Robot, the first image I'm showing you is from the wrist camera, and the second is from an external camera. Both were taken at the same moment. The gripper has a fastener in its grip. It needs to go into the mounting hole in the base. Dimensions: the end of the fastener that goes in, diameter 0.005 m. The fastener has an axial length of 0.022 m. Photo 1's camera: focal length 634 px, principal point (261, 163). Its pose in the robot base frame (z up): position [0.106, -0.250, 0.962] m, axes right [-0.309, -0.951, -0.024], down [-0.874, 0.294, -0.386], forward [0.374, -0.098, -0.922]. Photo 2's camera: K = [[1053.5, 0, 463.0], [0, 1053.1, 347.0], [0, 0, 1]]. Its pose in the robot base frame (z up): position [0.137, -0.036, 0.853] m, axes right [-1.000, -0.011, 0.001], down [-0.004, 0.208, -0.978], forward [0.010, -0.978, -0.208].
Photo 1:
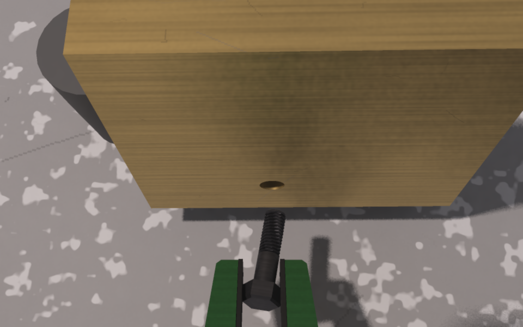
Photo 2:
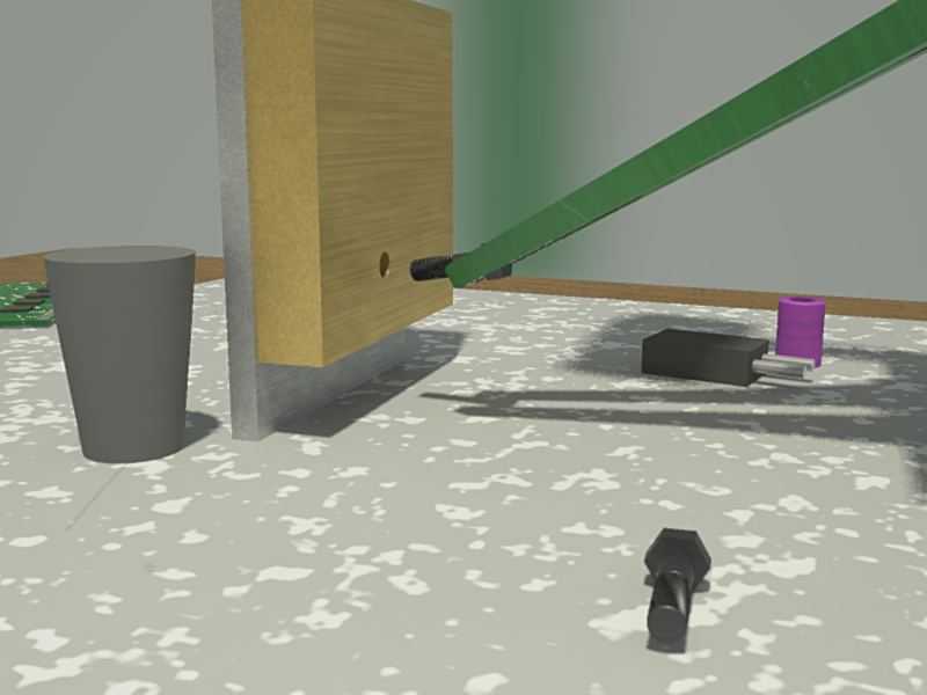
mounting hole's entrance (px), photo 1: (272, 185)
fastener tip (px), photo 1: (275, 214)
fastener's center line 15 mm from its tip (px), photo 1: (265, 273)
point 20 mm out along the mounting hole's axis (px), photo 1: (272, 269)
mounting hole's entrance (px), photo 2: (384, 265)
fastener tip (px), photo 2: (415, 270)
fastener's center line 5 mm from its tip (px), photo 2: (434, 268)
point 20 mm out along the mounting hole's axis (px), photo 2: (471, 269)
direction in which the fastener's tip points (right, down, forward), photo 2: [-0.87, 0.08, 0.49]
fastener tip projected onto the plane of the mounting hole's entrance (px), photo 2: (386, 269)
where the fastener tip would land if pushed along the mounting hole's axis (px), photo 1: (275, 186)
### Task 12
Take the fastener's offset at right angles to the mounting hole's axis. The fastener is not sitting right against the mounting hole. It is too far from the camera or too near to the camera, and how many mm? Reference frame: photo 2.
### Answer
Too far from the camera, by 0.9 mm.
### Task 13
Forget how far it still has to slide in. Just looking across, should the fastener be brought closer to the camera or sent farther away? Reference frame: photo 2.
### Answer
closer
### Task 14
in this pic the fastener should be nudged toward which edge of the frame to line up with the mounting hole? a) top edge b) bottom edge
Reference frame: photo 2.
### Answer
a
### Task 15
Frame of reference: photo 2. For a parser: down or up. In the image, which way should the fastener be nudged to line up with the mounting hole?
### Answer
up
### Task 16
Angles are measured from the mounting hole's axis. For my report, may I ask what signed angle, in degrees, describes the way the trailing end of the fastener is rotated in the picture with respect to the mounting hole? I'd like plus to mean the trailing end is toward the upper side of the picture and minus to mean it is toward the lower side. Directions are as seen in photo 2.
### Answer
+9°
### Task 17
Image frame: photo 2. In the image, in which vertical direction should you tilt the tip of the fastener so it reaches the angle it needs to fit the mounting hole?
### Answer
Up
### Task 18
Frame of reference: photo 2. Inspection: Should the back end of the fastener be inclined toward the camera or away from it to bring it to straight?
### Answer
The back end should be inclined 11° away from the camera.
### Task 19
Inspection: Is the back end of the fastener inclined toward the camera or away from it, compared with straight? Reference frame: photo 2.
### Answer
The back end is inclined 11° toward the camera.
